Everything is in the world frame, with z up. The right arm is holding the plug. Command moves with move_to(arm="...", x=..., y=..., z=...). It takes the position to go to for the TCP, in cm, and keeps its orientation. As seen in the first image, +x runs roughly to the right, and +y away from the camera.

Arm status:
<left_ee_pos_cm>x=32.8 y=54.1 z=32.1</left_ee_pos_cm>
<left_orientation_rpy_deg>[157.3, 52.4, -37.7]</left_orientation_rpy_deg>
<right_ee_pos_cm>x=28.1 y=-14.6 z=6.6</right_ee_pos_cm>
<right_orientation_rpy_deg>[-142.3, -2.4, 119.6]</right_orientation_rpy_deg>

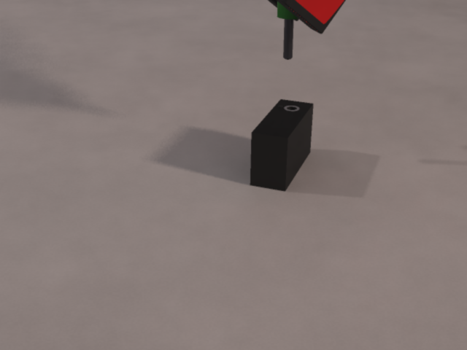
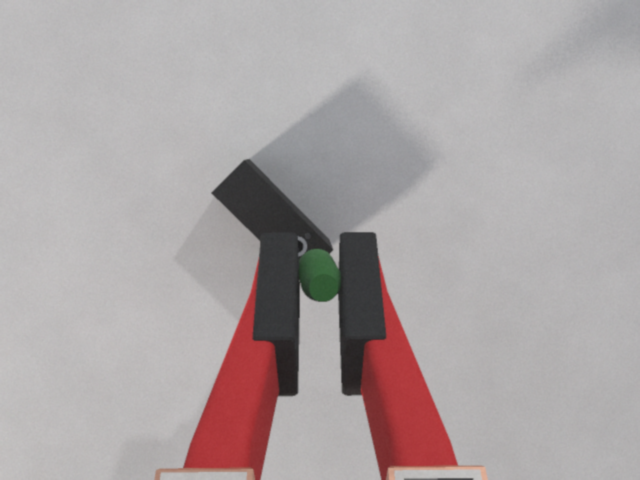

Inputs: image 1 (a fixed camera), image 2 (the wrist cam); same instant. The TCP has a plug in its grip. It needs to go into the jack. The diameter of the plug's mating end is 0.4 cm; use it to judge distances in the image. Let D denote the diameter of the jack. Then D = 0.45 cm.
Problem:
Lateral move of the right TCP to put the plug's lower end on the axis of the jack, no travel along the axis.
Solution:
move_to(arm="right", x=28.4, y=-15.0, z=6.6)
